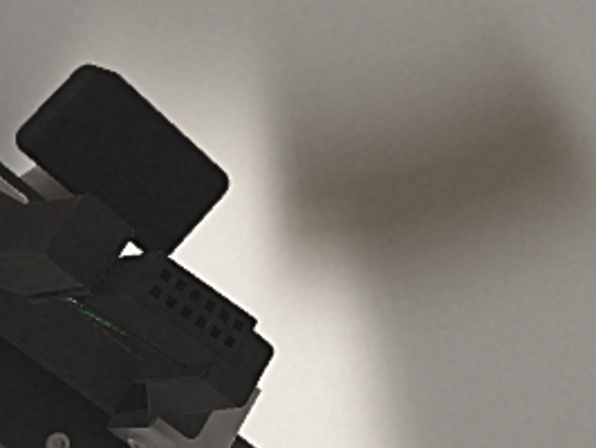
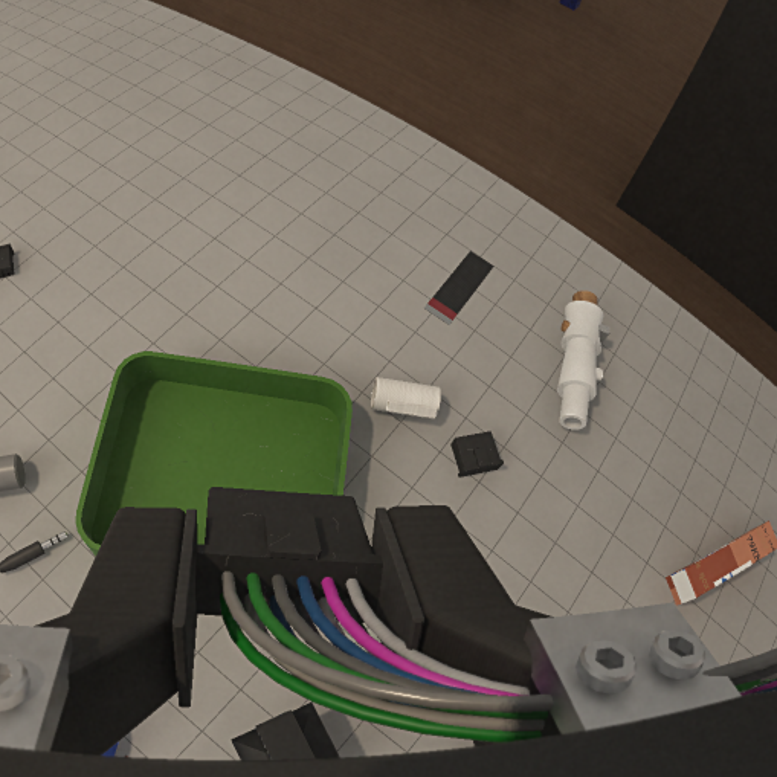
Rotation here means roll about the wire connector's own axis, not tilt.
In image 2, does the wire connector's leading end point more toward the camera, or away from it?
away
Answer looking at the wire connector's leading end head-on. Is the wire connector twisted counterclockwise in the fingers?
yes
